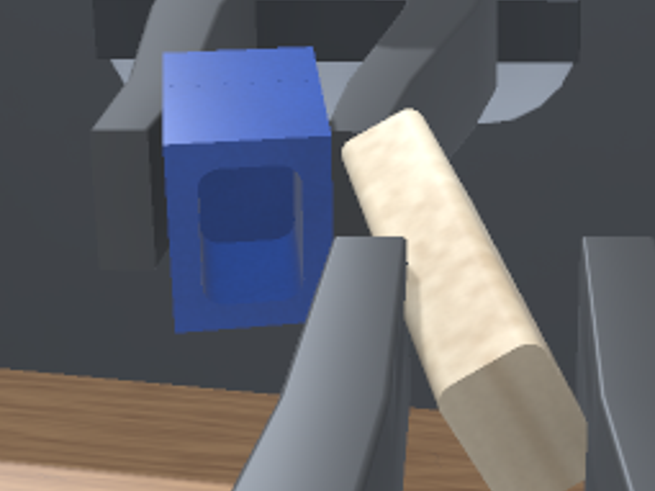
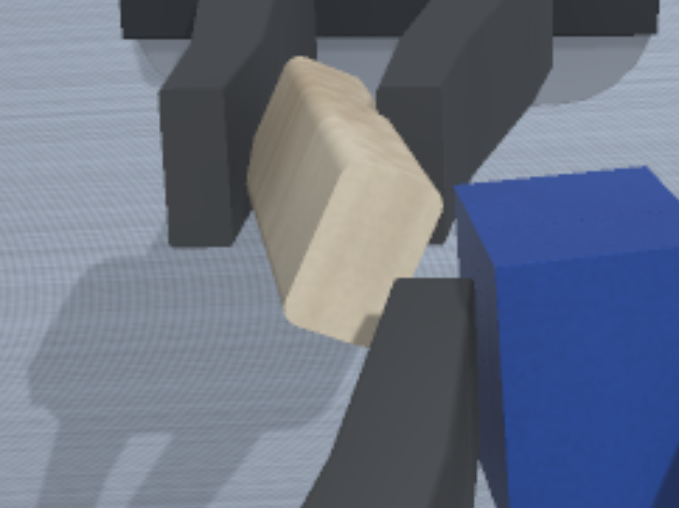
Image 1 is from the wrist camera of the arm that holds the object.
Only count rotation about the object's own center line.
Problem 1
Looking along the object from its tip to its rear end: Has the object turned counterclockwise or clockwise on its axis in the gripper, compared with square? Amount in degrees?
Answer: 26° clockwise
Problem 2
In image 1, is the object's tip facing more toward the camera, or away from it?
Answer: Away
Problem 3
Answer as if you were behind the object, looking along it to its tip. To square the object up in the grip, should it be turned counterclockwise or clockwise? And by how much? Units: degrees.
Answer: 26° clockwise
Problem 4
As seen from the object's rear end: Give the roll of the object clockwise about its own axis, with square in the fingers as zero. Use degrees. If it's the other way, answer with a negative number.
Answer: -26
